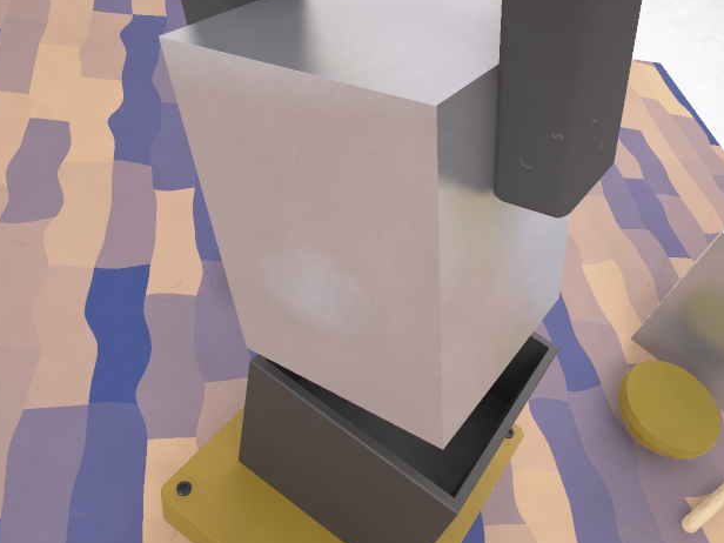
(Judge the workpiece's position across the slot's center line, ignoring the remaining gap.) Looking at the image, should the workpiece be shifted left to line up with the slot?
No
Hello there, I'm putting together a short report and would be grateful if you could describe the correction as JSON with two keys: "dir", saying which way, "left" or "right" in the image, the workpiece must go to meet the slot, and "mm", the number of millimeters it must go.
{"dir": "right", "mm": 6}
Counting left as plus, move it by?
-6 mm
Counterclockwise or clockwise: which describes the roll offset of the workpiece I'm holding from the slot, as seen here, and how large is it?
Clockwise, 3°.
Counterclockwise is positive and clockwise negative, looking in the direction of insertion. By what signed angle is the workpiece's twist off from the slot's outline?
-3°
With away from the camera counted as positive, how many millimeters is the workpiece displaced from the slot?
-4 mm
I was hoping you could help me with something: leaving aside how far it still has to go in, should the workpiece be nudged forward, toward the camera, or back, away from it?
back
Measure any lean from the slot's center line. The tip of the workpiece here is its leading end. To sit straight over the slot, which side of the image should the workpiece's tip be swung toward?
Left
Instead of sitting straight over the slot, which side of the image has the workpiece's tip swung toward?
Right
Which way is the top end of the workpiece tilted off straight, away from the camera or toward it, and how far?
Away from the camera, 5 degrees
